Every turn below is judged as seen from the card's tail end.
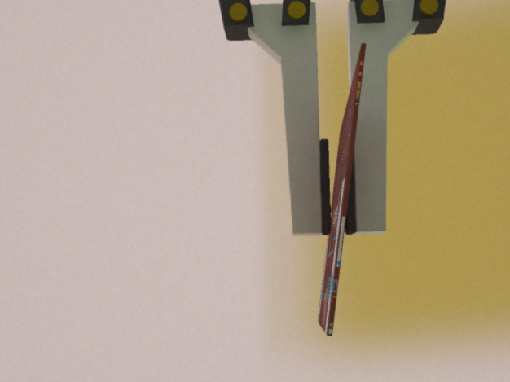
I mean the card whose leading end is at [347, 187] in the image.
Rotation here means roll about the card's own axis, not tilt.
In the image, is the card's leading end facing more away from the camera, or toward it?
toward
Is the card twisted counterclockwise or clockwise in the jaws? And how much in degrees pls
counterclockwise, 8°
